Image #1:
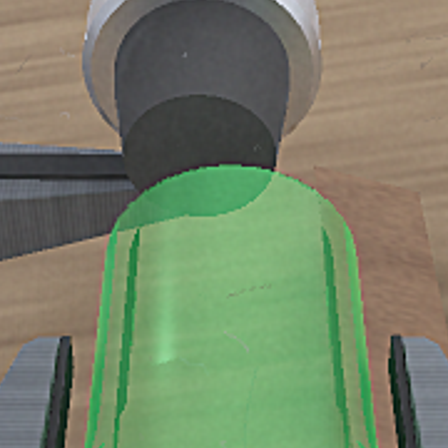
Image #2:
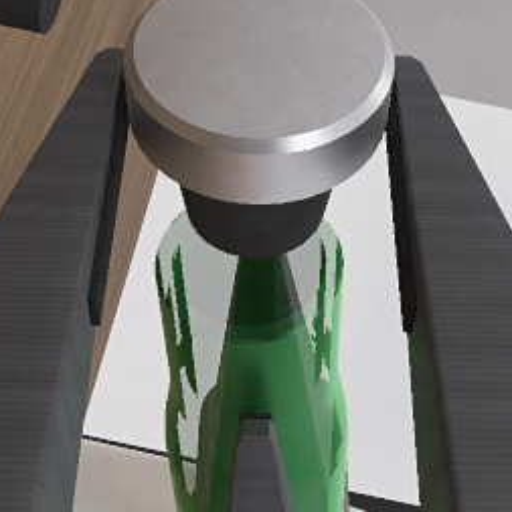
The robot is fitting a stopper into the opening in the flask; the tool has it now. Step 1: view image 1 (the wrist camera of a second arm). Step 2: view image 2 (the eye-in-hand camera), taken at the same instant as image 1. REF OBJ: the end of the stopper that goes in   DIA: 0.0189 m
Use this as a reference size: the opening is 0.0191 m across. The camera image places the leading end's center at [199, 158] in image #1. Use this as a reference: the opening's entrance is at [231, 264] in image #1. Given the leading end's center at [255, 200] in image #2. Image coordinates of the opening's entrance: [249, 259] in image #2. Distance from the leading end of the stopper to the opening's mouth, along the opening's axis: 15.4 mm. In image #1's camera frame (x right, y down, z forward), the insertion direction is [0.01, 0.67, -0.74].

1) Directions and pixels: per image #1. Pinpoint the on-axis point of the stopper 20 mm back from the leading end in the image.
[203, 48]
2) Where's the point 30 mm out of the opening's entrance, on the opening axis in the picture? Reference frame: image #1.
[231, 89]
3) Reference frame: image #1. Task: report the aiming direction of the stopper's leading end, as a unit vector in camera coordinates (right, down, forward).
[0.01, 0.70, -0.72]
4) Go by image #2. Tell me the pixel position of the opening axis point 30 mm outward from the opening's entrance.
[241, 88]
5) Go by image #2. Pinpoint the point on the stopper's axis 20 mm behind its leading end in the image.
[259, 73]
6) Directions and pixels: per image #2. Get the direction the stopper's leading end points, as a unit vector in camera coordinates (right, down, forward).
[-0.03, 0.73, 0.69]
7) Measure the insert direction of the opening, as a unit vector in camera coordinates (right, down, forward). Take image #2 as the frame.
[0.01, 0.73, 0.69]
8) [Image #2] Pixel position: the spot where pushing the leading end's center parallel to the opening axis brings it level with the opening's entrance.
[258, 280]
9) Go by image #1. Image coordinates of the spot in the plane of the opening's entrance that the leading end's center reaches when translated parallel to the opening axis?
[197, 254]
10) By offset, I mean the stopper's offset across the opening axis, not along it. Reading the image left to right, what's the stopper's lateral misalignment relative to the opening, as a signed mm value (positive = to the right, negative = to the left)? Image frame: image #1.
-3 mm
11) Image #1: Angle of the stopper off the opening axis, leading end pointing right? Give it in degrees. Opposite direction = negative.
0
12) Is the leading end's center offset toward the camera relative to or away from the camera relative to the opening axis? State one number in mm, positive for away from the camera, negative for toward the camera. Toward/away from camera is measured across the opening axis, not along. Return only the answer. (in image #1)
-1
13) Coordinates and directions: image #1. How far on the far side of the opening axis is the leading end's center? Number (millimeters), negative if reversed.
-1
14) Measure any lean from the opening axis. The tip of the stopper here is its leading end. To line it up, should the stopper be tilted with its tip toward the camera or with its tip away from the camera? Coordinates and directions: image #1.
Tilt it 2° with its tip toward the camera.
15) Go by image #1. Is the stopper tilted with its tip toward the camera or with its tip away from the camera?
It's tilted 2° with its tip away from the camera.
